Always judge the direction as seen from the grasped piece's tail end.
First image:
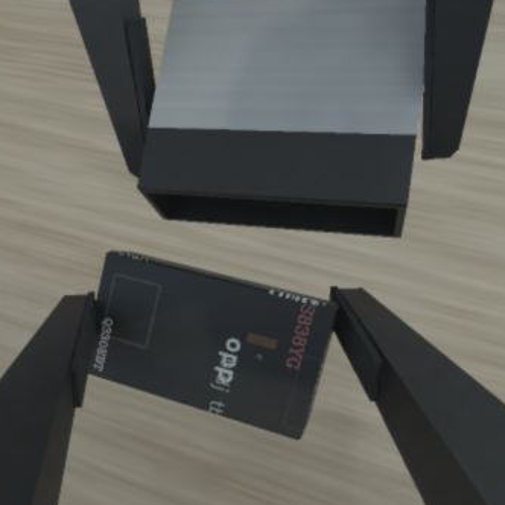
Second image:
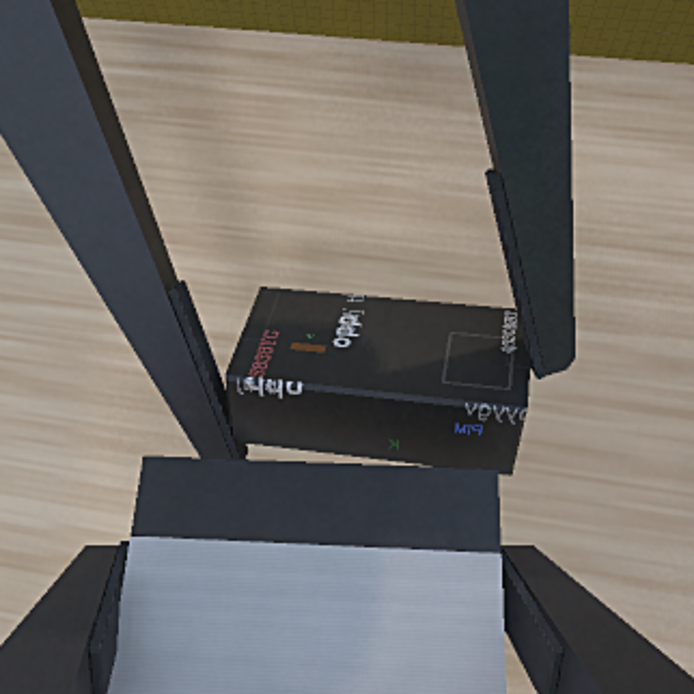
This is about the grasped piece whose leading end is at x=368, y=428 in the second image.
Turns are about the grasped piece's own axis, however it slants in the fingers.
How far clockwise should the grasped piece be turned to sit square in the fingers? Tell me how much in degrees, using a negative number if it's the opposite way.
18
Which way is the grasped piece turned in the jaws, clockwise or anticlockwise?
Anticlockwise
